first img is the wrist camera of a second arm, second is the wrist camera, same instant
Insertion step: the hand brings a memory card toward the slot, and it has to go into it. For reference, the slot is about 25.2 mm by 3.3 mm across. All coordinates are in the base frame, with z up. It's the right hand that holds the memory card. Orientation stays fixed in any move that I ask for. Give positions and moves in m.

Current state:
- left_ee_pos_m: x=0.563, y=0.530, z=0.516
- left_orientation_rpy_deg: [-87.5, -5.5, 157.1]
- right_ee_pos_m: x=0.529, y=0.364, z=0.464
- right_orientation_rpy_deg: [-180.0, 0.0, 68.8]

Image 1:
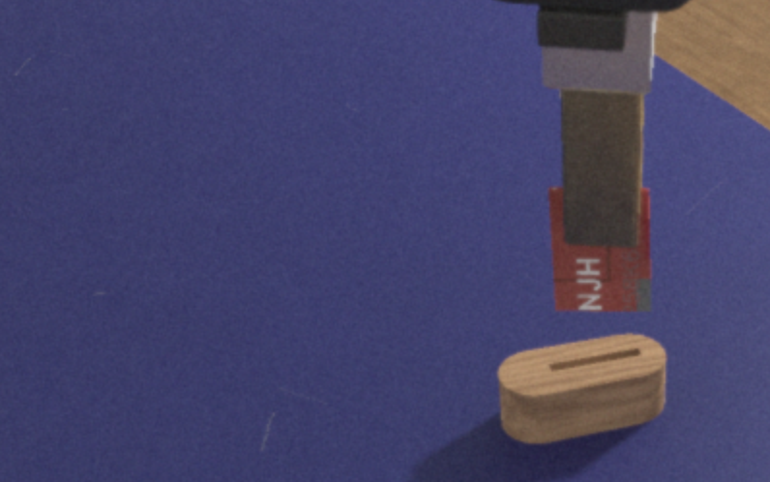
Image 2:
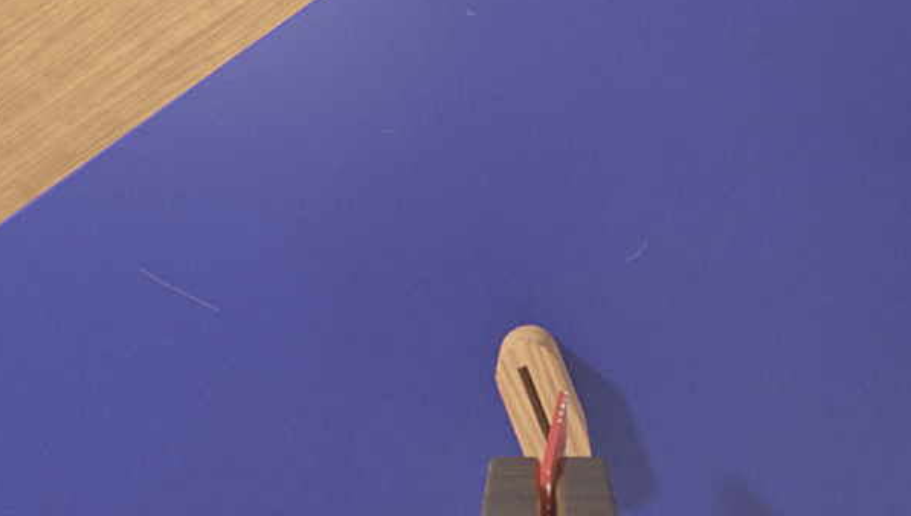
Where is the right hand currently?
x=0.529, y=0.364, z=0.464
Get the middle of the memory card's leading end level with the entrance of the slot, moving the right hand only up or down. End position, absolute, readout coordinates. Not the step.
x=0.529, y=0.364, z=0.443
